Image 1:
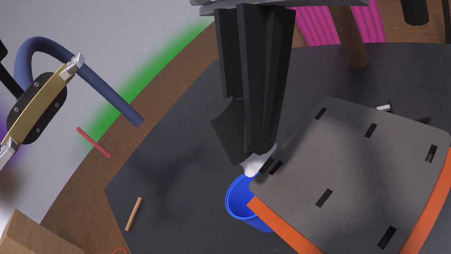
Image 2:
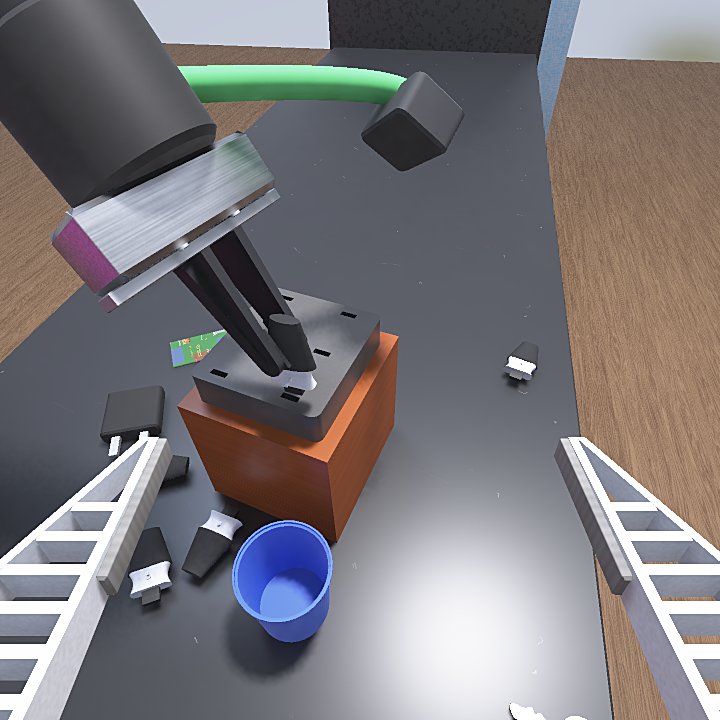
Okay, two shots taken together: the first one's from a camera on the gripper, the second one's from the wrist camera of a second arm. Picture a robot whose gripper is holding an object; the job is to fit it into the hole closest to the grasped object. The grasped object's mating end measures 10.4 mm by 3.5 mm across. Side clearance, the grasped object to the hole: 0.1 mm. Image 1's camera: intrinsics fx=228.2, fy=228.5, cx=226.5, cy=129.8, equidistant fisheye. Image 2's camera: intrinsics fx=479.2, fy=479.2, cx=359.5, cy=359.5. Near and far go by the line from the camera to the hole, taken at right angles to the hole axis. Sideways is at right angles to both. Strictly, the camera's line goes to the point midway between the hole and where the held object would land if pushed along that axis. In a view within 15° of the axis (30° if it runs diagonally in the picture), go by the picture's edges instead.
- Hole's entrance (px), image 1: (276, 167)
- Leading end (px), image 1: (266, 166)
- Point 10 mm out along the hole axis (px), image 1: (269, 158)
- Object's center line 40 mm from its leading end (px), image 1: (231, 122)
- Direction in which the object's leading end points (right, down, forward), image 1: [0.52, 0.63, 0.58]
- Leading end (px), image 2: (294, 391)
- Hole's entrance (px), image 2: (290, 397)
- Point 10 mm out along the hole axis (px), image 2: (287, 385)
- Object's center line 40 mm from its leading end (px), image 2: (286, 334)
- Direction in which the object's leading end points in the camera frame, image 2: [0.00, 0.73, 0.68]
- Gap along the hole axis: 6.8 mm
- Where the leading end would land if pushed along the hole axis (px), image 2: (296, 399)
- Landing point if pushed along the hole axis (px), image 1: (271, 172)

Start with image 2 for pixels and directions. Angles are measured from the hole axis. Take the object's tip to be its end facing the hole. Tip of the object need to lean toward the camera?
No

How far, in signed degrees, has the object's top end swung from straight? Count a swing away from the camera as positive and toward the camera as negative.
+2°

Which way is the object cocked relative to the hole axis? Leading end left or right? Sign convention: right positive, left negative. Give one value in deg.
-1

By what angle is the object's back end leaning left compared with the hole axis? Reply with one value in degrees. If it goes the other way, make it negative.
-1

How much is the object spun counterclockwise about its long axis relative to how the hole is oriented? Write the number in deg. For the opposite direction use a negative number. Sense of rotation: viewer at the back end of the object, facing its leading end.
5

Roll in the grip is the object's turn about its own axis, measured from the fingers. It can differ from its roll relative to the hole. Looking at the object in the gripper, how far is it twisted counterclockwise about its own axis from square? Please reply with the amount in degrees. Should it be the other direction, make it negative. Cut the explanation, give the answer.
9

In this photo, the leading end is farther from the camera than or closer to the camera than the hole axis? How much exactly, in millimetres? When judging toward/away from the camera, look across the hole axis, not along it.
Closer, 2.5 mm

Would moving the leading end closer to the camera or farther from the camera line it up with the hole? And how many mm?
Farther, 2.5 mm

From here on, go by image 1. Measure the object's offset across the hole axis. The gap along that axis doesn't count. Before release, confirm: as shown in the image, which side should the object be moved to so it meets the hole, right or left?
Right

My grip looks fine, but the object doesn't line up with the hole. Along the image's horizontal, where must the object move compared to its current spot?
To the right of it.

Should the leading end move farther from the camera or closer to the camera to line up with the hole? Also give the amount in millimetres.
Farther, 0.8 mm

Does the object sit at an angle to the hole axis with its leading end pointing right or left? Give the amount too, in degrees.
Left, 1°
